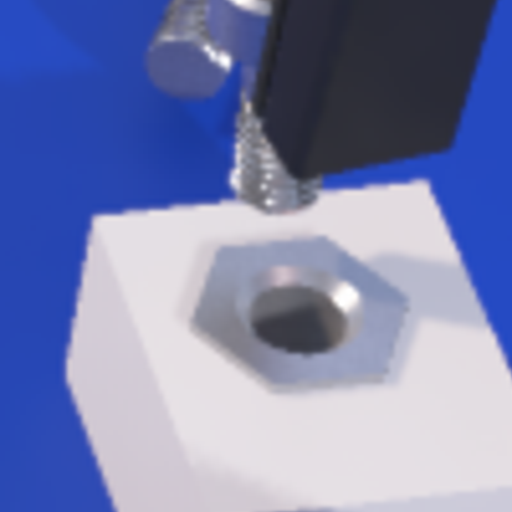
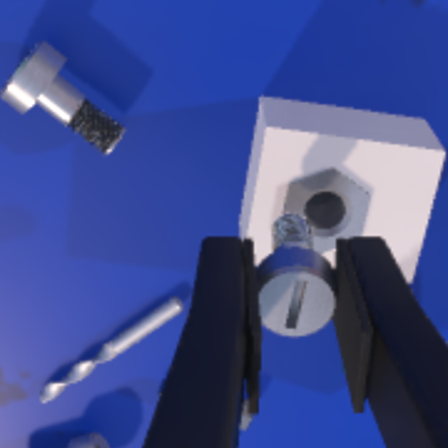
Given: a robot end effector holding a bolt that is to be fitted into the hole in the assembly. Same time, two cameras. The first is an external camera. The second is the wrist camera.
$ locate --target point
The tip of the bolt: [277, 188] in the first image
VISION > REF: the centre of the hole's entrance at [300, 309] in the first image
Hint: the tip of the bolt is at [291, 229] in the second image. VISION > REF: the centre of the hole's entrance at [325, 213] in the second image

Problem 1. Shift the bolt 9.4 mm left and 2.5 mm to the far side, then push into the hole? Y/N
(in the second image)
No. That move goes the wrong way. Swing the bolt's back end 3.5° right and 2.8° to the near side, pivoting on its tip. Move the bolt 9.4 mm right and 2.5 mm to the far side. Then slide it straight in.
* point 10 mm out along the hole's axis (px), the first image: [314, 243]
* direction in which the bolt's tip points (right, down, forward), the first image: [0.03, 0.67, 0.74]
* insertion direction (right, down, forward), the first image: [-0.05, 0.65, 0.76]
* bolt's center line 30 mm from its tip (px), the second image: [295, 297]
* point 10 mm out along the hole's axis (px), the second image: [330, 230]
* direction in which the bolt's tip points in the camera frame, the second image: [0.06, -0.44, 0.90]
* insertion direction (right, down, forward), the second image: [0.01, -0.39, 0.92]
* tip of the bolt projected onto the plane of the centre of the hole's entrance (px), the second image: [288, 212]
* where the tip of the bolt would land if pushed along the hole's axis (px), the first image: [264, 250]
